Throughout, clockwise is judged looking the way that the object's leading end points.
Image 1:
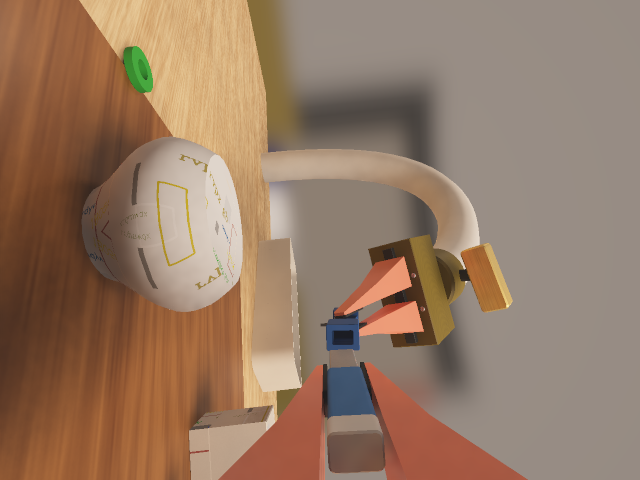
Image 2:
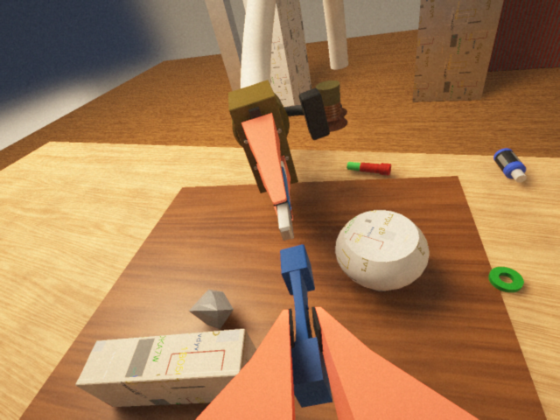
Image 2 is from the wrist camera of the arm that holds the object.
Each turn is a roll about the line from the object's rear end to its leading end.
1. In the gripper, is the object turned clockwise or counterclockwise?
counterclockwise

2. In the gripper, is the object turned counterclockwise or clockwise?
counterclockwise
